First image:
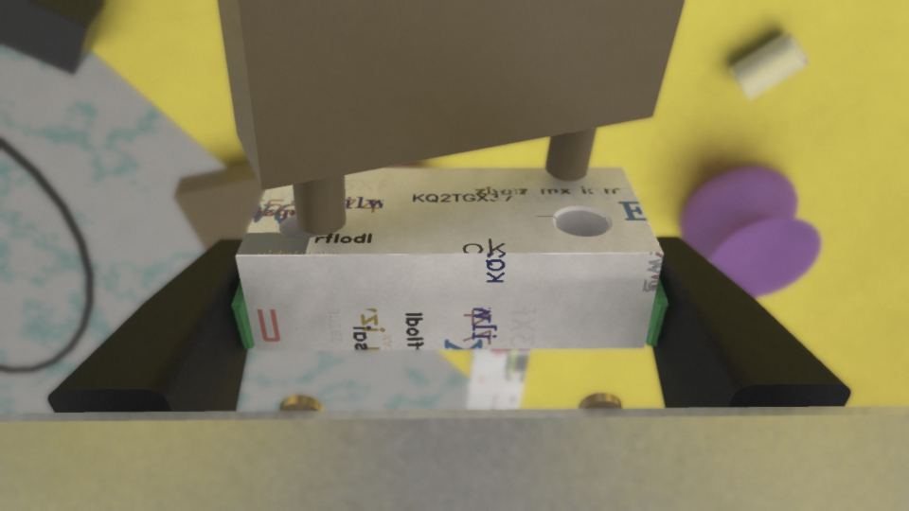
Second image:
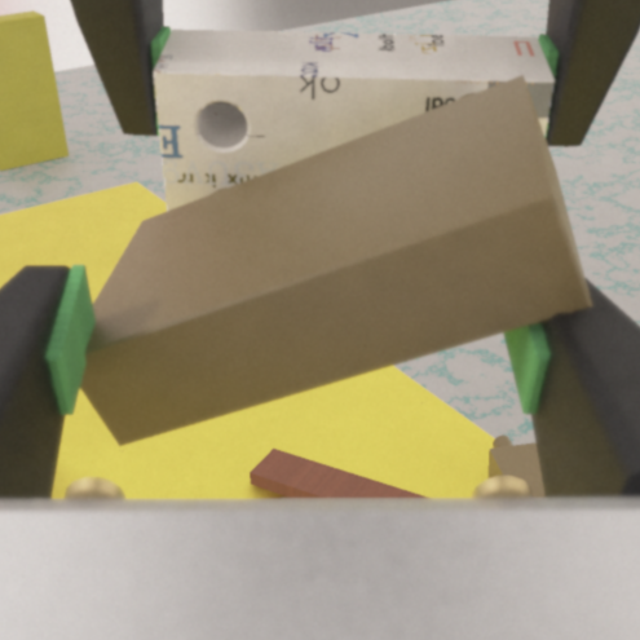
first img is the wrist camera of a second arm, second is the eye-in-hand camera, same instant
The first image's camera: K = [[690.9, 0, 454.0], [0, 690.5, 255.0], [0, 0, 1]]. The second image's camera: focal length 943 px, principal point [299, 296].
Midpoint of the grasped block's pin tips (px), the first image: [452, 195]
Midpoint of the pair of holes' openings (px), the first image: [444, 221]
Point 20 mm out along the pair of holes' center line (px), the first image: [442, 107]
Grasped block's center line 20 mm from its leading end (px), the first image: [461, 86]
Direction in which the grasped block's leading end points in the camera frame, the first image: [-0.07, 0.78, 0.63]
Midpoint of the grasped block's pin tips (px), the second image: [346, 162]
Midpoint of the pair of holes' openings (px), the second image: [355, 130]
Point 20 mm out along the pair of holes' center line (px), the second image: [354, 188]
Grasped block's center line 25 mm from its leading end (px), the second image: [332, 227]
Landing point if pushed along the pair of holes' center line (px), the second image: [346, 156]
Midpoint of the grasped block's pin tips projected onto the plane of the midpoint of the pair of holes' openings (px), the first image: [452, 206]

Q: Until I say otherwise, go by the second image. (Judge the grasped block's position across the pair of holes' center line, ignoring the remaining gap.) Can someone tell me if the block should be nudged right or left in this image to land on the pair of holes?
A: It should be nudged right.

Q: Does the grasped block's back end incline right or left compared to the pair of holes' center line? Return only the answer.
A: Left

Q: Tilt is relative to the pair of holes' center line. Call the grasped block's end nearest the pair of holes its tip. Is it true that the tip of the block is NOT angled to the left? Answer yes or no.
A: yes

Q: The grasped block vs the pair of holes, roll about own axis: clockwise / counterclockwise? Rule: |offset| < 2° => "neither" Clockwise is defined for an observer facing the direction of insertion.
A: Counterclockwise

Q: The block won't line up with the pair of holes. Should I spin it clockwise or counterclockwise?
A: Spin it 25° clockwise.

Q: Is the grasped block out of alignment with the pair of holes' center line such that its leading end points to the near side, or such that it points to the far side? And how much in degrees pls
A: 5° to the far side

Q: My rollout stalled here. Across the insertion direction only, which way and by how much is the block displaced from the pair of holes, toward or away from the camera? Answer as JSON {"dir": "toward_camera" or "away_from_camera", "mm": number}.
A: {"dir": "away_from_camera", "mm": 5.0}

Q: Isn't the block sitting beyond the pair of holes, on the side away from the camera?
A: Yes

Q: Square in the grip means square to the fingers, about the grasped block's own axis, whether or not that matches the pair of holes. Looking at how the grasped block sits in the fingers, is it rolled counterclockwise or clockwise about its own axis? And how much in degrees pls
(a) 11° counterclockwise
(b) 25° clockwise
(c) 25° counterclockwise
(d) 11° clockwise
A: c

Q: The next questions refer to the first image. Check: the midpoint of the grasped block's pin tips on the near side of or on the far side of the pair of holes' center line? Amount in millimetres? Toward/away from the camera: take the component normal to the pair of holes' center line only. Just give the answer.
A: 5.1 mm to the far side

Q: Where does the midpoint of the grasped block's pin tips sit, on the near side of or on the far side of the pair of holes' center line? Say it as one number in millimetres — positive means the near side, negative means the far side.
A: -5.1
